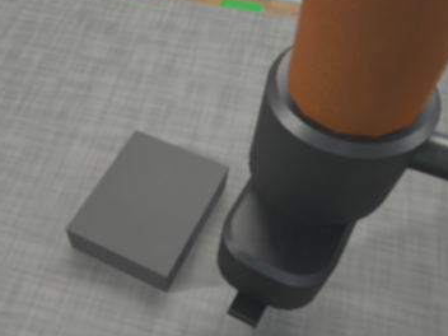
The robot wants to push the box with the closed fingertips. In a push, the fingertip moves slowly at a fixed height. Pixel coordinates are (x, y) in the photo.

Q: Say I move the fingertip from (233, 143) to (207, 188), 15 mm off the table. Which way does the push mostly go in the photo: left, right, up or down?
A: down

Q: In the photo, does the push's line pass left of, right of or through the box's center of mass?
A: Right of it

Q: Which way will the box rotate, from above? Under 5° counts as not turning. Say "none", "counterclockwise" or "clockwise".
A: clockwise
